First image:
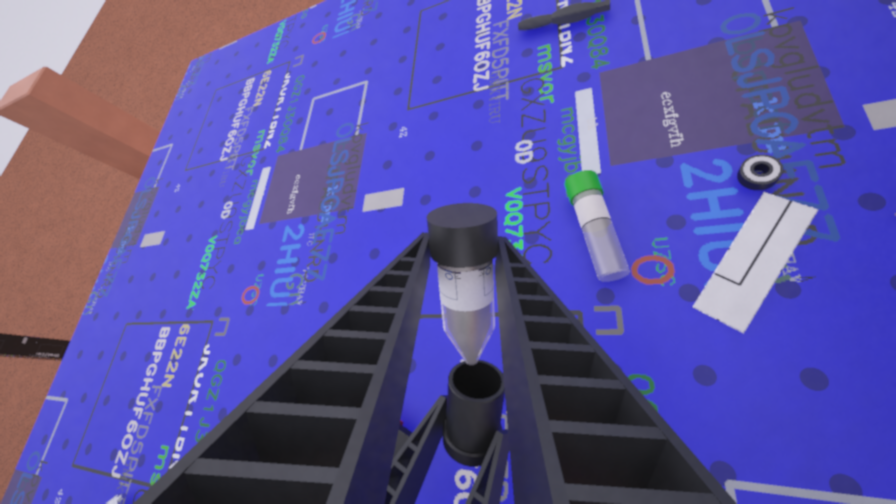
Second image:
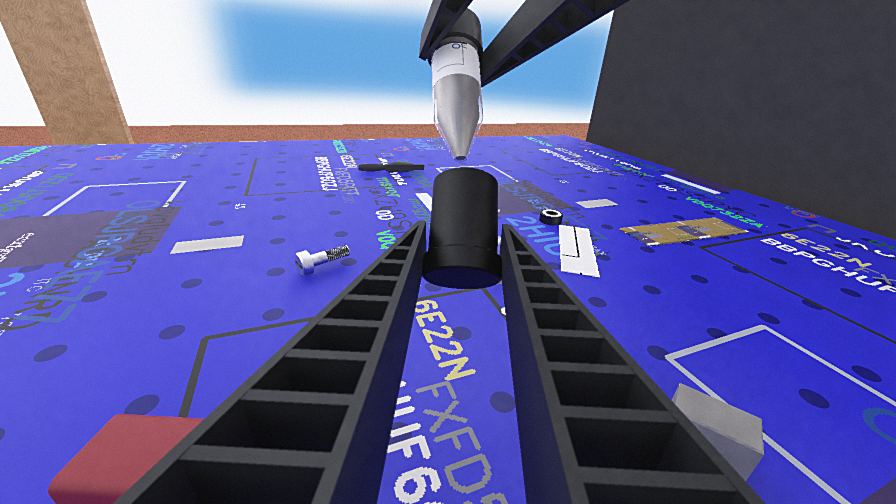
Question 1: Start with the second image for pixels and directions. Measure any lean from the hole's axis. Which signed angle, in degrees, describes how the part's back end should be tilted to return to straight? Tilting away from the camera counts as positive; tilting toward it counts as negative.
+3°

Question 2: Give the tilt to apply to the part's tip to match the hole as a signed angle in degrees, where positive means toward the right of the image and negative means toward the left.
-5°

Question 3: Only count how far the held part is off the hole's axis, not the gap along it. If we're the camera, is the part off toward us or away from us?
toward us

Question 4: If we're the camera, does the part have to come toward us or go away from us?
away from us

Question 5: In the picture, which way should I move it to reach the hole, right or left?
right

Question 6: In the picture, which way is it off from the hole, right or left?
left
